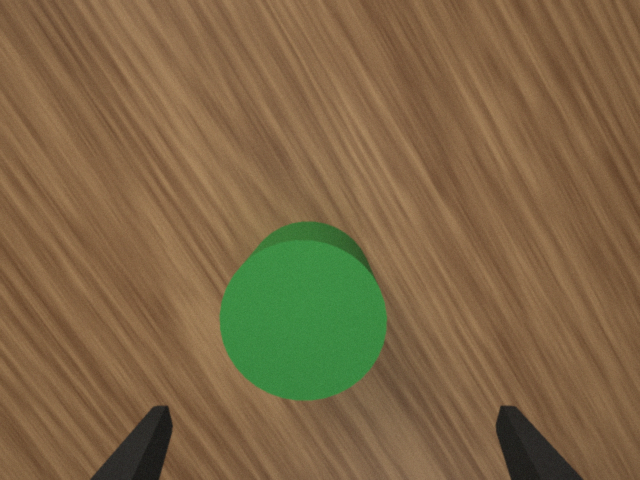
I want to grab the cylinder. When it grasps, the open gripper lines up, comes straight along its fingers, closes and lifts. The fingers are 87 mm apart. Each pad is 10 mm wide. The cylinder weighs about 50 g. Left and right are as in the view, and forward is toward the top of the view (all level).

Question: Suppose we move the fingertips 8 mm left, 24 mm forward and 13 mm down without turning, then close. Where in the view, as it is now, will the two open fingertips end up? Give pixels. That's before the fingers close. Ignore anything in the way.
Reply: (154, 314) and (458, 313)

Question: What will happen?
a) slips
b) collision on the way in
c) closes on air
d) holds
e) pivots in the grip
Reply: d

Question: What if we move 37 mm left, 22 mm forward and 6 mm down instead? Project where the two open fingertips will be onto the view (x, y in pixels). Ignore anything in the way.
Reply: (39, 326) and (357, 325)

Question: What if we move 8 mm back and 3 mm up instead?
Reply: (168, 449) and (500, 450)

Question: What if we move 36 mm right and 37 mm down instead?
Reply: (310, 359) and (564, 358)

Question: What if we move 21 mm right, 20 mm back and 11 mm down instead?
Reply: (256, 457) and (551, 458)

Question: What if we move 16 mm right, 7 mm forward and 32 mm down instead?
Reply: (248, 343) and (511, 342)
